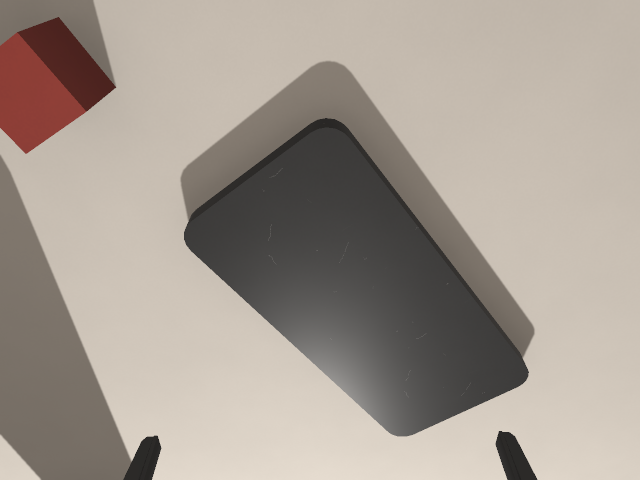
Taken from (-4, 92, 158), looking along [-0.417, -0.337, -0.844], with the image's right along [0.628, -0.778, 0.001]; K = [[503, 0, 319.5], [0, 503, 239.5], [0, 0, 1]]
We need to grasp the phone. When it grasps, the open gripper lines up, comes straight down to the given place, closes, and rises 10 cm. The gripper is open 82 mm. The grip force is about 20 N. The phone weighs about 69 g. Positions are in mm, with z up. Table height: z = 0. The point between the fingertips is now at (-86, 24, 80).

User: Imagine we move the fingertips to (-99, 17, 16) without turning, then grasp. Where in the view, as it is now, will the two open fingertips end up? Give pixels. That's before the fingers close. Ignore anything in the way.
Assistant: (204, 310) and (428, 307)

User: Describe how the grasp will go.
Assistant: The fingers miss it, and close on air.

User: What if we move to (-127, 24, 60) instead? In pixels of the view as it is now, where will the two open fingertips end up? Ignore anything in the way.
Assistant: (112, 448) and (374, 445)

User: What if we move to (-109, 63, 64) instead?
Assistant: (0, 371) and (311, 367)

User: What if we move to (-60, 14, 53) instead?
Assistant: (264, 321) and (564, 317)

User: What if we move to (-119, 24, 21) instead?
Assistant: (159, 344) and (380, 341)
